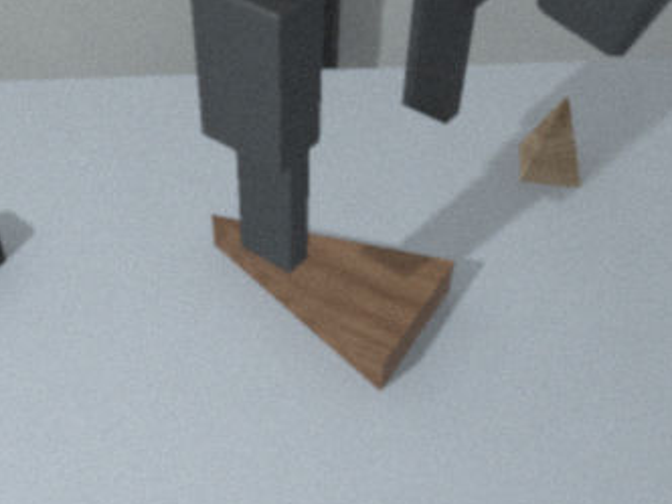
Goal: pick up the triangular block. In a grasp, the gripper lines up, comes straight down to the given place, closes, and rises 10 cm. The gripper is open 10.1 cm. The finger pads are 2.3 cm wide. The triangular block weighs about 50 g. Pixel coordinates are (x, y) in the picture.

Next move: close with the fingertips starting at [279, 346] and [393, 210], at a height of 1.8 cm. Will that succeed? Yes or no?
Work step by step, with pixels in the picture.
Way in: clear.
The fingers overlap it by 0.3 cm from their tips.
Width at the pads: 4.9 cm
Once gripped, the pads press on it about 15° from head-on.
Weight: about 50 g
Center of mass: [346, 290], 0.4 cm horizontally from the middle of where it's gripped
The pads can hold that.
Answer: Yes
